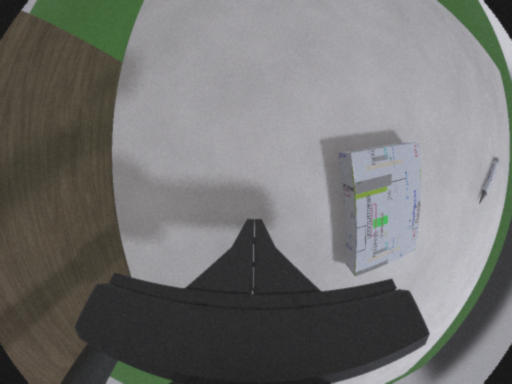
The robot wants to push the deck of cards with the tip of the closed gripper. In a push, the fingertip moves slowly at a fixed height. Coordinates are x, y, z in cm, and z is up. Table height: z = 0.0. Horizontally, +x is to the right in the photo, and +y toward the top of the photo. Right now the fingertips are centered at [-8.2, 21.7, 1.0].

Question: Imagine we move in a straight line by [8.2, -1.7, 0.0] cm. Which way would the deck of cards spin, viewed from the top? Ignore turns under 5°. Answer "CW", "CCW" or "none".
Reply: CCW

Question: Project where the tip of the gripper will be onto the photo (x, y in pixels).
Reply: [369, 241]

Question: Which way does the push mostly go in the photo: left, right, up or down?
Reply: right

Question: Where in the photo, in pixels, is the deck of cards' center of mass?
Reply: [385, 208]

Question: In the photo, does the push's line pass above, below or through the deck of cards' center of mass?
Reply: Below it
